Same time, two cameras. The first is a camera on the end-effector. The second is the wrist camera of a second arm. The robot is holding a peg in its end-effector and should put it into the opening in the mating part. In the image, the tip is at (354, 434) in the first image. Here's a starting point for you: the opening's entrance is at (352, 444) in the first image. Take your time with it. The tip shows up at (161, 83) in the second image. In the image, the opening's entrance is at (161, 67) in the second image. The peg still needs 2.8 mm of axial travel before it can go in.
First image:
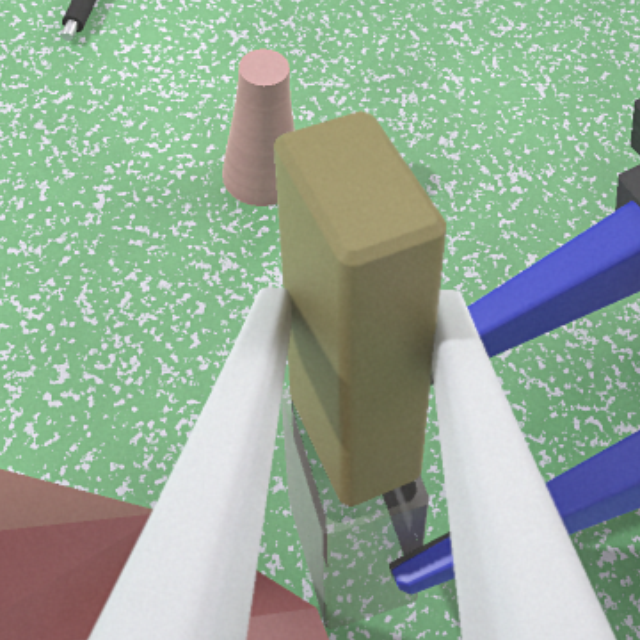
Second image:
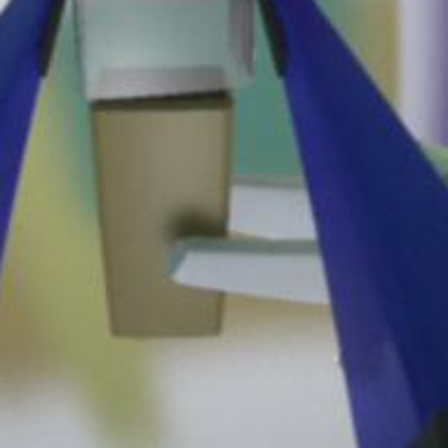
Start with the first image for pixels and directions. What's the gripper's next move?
Twist the peg 7° clockwise, as seen from its rear end. Then guide it straight in.
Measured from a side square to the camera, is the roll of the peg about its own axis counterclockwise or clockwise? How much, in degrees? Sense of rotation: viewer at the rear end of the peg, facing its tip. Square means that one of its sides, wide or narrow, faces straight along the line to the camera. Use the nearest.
25° counterclockwise
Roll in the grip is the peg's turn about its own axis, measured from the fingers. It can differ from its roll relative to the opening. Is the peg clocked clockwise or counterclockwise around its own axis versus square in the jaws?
Counterclockwise
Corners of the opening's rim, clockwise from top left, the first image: (287, 393), (372, 371), (421, 498), (328, 526)
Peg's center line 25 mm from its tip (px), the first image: (355, 345)
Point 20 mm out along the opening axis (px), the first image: (352, 376)
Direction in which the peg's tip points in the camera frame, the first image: [-0.02, 0.71, 0.70]
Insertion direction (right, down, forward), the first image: [-0.02, 0.71, 0.70]
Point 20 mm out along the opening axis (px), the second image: (163, 163)
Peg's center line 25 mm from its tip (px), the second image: (163, 197)
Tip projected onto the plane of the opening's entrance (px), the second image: (160, 68)
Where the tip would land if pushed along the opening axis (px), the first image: (354, 443)
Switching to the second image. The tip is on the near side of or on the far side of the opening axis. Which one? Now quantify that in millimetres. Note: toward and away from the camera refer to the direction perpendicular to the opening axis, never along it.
0.4 mm to the near side
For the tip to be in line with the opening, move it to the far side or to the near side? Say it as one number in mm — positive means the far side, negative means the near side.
0.4
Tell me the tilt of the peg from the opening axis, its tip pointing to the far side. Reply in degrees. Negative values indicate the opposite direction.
0
